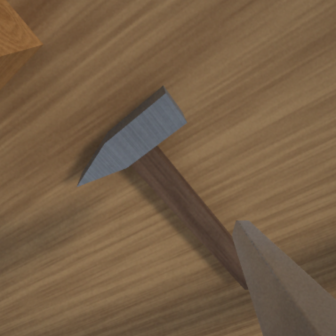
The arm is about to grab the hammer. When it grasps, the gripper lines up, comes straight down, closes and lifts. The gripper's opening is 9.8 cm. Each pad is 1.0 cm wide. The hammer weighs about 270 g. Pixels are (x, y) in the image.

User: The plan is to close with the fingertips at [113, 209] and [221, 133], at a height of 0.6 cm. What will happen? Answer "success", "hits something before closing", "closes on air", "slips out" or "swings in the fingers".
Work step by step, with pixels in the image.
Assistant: Way in: clear.
The fingers overlap it by 1.0 cm from their tips.
Width at the pads: 1.8 cm
Once gripped, the pads press on it head-on.
Weight: about 270 g
Center of mass: [143, 149], 2.6 cm horizontally from the middle of where it's gripped
The pads can hold that.
Answer: success
